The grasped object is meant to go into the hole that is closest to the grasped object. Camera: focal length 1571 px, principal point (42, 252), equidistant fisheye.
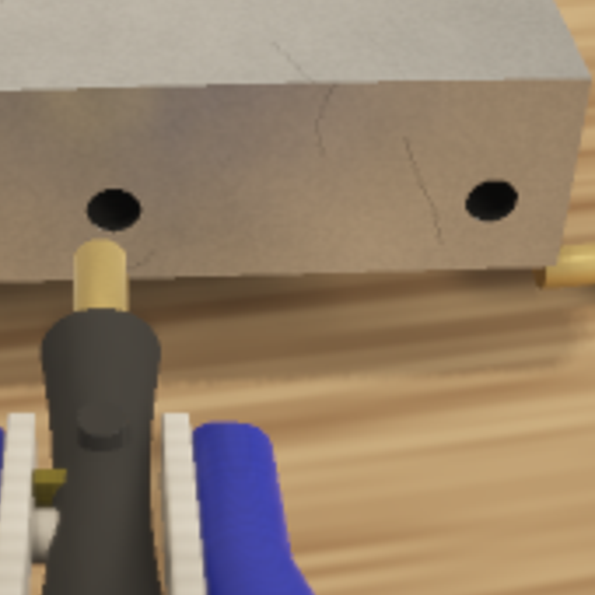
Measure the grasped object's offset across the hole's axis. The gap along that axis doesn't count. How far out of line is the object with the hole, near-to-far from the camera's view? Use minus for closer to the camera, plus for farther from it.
-2.5 mm
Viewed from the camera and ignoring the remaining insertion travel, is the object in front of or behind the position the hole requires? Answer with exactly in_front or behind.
in_front
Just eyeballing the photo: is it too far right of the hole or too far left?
It's too far left.
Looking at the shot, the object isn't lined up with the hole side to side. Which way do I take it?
Right
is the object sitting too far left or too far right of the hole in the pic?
too far left
